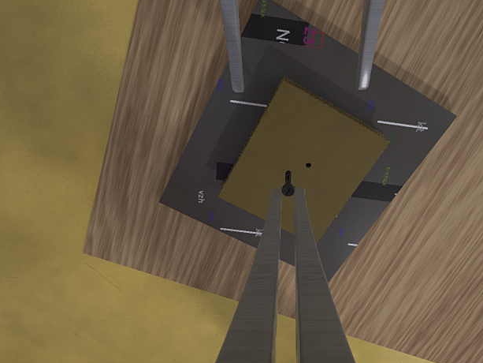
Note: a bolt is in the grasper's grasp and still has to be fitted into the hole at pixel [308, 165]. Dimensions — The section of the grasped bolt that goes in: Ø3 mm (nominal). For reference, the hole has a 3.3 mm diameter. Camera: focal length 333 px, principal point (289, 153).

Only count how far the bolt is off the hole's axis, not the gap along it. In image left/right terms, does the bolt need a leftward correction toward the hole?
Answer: No

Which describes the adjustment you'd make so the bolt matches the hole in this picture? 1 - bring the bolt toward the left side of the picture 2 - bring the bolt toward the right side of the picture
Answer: 2

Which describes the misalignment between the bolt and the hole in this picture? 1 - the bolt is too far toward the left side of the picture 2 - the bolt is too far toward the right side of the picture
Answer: 1

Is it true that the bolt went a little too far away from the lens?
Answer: No

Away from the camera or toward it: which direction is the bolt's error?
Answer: Toward the camera.

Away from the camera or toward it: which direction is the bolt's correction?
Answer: Away from the camera.
